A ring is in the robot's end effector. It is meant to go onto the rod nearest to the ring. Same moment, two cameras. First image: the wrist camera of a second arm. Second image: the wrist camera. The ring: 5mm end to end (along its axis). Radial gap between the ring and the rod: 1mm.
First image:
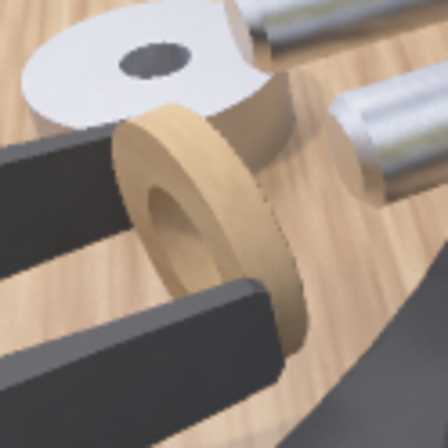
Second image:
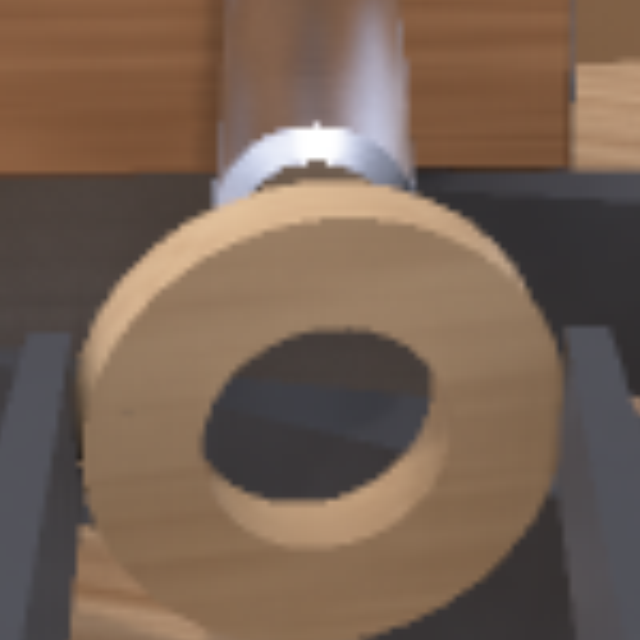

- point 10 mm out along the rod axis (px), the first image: (256, 187)
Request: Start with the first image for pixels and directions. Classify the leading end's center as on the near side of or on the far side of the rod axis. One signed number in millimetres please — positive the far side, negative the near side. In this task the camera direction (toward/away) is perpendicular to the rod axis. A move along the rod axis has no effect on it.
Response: 3
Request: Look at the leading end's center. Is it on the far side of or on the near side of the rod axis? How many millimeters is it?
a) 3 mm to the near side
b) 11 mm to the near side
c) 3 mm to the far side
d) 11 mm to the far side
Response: c
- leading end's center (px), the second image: (311, 397)
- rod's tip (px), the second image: (315, 230)
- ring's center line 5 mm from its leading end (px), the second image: (326, 438)
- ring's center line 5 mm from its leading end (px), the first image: (188, 251)
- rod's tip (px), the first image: (344, 157)
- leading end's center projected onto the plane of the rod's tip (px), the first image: (347, 189)
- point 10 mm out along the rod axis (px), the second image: (316, 303)
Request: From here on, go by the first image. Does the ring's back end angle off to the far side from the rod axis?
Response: no
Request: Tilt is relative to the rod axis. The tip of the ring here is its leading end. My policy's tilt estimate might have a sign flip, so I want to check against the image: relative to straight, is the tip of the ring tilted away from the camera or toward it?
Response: The tip is tilted away from the camera.
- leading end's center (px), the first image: (230, 230)
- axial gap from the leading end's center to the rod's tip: 13 mm
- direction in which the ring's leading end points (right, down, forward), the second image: [-0.19, -0.50, 0.84]
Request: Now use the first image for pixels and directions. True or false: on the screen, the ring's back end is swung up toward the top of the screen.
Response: False
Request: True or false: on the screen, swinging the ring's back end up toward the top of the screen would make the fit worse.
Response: False
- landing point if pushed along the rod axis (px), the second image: (310, 294)
